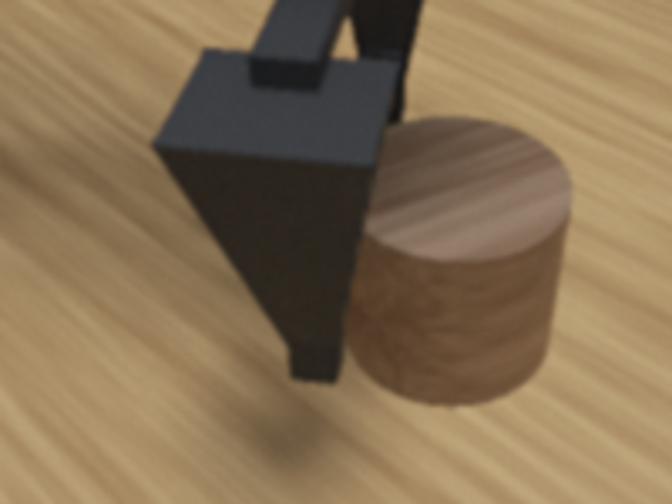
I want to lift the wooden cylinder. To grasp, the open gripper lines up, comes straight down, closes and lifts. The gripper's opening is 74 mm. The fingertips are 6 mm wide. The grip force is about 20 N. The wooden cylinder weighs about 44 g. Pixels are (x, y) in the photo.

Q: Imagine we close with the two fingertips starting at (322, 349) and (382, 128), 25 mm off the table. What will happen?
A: It slips out as the fingers close.
